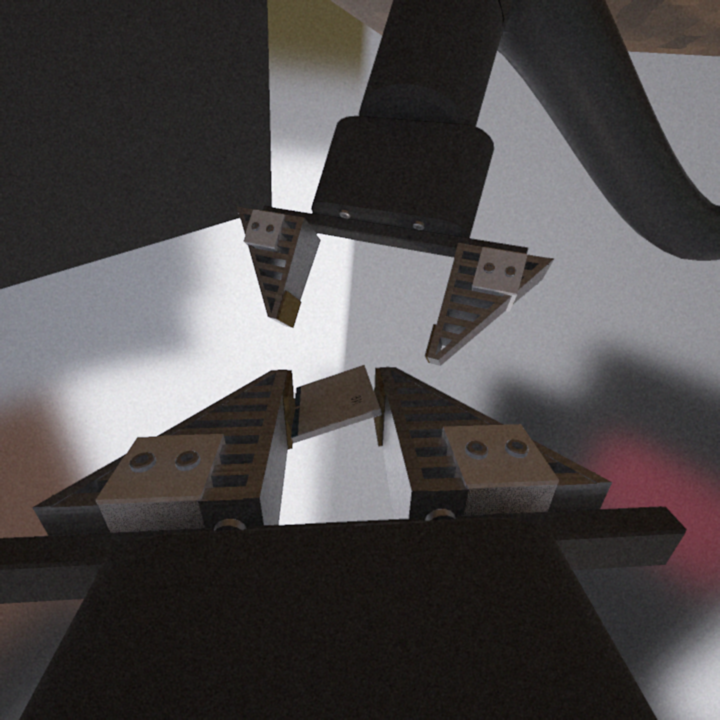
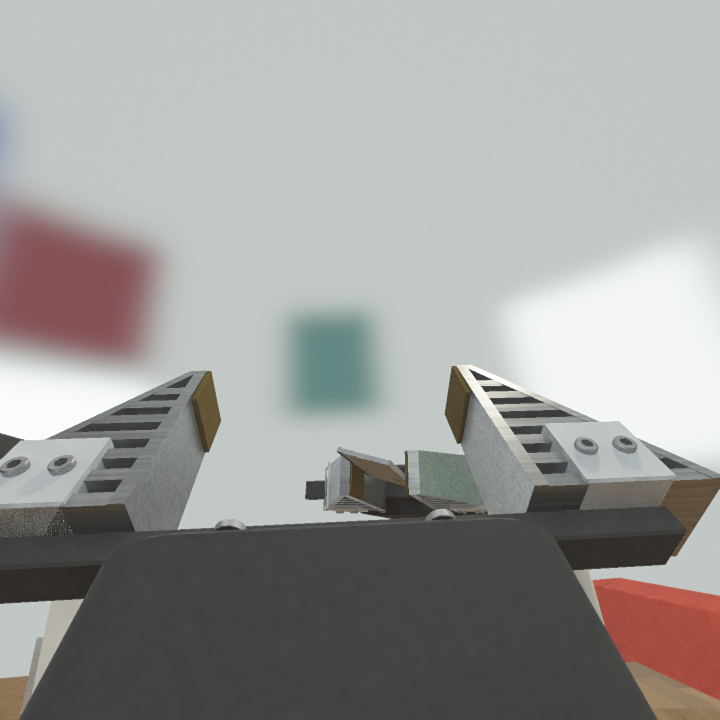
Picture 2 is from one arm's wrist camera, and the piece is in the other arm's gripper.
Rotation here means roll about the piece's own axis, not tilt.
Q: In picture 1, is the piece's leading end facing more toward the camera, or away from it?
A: Away
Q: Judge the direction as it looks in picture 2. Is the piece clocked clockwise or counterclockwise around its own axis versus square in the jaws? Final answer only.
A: Clockwise
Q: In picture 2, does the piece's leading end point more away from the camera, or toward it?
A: Toward
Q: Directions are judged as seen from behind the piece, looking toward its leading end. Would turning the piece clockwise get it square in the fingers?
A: Yes
